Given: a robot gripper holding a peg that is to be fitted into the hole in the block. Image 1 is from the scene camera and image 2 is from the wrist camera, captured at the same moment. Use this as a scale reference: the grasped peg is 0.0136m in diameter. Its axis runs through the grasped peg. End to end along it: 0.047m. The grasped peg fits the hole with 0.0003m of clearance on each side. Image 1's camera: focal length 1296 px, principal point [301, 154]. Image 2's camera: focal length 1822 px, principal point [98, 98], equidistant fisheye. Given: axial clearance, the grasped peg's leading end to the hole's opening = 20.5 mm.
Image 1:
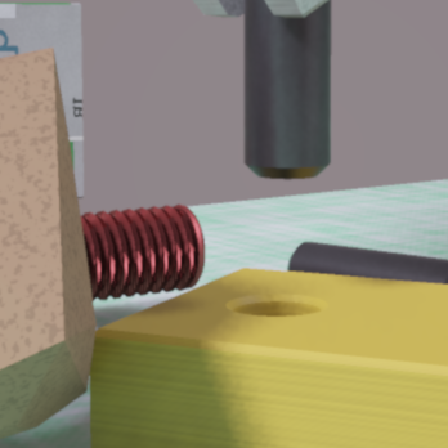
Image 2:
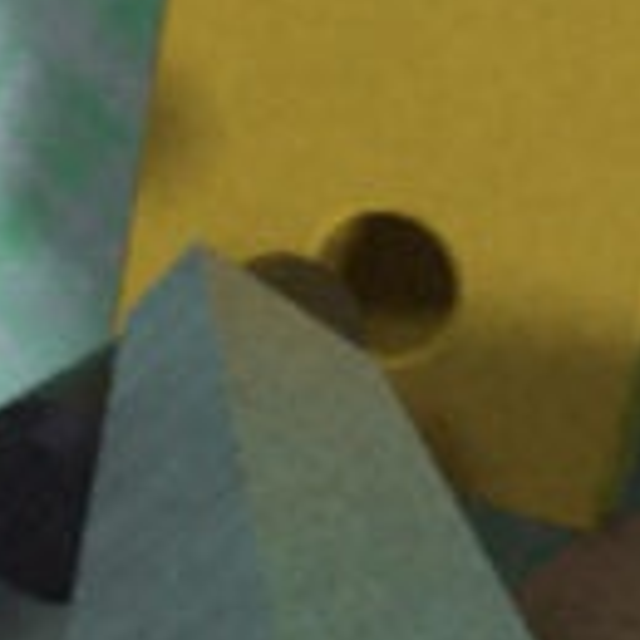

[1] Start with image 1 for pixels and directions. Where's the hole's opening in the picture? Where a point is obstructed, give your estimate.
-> [277, 304]

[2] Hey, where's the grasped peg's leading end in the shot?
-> [287, 175]

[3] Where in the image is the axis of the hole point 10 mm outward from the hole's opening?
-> [277, 242]

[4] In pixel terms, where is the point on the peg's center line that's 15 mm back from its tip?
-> [287, 79]

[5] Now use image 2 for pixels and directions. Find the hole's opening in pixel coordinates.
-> [379, 286]

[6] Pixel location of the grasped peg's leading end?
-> [293, 326]

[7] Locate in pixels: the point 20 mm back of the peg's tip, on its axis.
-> [201, 393]

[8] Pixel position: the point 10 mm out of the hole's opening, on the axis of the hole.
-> [346, 312]

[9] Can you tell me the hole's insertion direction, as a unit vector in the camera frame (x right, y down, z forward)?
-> [0.43, -0.14, 0.89]

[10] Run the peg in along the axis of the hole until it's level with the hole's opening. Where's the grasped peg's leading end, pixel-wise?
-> [367, 271]

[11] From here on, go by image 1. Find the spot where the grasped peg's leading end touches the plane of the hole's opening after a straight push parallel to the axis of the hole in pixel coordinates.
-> [287, 303]

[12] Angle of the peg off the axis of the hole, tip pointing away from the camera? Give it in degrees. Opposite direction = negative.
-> 0

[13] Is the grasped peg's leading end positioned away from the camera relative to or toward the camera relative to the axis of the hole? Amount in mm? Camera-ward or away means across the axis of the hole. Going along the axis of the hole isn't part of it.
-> 0.9 mm away

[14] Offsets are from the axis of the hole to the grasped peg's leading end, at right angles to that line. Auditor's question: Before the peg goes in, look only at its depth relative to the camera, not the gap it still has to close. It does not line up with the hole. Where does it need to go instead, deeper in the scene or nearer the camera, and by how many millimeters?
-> Nearer the camera, 0.9 mm

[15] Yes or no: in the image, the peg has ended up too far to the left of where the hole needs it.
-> No

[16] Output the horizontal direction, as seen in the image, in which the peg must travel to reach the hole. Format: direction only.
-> left
